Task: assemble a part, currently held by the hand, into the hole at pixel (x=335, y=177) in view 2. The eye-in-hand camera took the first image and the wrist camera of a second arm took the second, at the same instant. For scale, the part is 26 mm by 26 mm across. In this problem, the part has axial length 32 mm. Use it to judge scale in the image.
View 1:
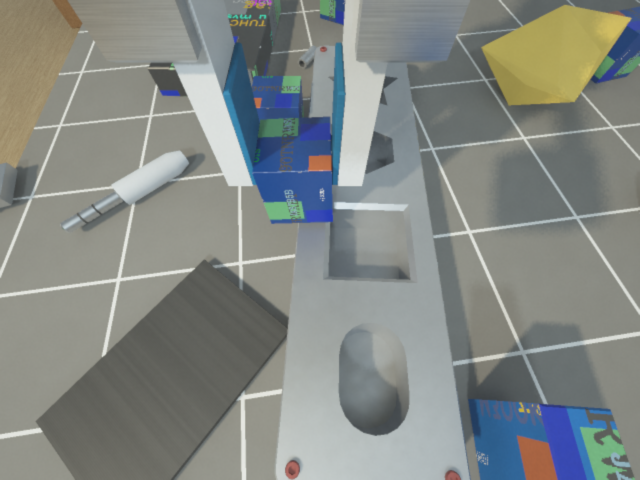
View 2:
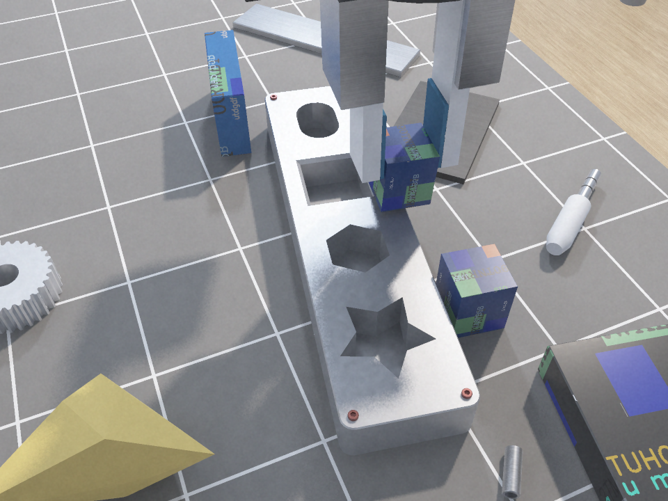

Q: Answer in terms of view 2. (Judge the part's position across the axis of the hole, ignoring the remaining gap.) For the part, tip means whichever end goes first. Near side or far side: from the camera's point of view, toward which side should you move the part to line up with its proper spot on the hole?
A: Far side
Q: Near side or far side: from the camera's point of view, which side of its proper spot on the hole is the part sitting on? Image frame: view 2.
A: Near side
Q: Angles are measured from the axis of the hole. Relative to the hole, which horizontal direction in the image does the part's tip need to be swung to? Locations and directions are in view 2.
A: Right
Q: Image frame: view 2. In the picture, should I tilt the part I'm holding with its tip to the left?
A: No
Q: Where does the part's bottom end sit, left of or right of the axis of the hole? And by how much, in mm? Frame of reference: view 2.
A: Right, 32 mm
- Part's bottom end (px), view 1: [302, 198]
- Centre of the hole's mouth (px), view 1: [368, 239]
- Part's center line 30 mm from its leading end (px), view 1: [293, 146]
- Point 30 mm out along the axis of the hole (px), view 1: [381, 196]
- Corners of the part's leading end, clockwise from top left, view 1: [276, 176], [331, 174], [332, 222], [271, 224]
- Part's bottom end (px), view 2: [397, 190]
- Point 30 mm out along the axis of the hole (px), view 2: [335, 131]
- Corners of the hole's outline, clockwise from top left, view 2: [299, 162], [358, 153], [372, 193], [310, 202]
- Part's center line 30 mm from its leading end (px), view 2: [404, 145]
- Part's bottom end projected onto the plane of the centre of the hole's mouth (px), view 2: [397, 193]
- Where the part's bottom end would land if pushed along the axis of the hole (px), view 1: [303, 200]
